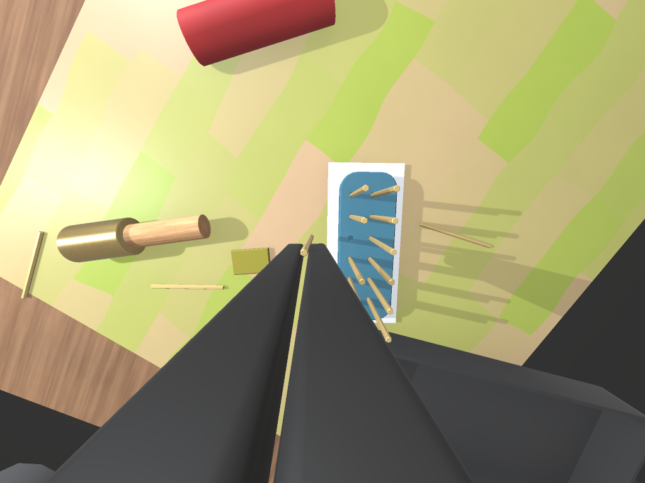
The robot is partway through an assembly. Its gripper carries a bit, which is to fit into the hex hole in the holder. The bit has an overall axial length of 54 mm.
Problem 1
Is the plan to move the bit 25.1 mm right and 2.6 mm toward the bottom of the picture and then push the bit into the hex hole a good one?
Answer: Yes. It's already straight, so go ahead.
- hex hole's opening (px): (350, 238)
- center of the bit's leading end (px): (311, 236)
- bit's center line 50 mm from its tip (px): (304, 251)
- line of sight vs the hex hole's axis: 9.5°
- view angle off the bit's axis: 7.3°

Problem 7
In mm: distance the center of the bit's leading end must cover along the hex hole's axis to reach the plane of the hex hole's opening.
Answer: Unclear from nearly end-on: about 0 to 17 mm. A side view would settle it.
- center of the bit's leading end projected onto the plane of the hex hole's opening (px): (312, 234)
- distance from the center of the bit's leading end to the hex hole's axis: 25.3 mm
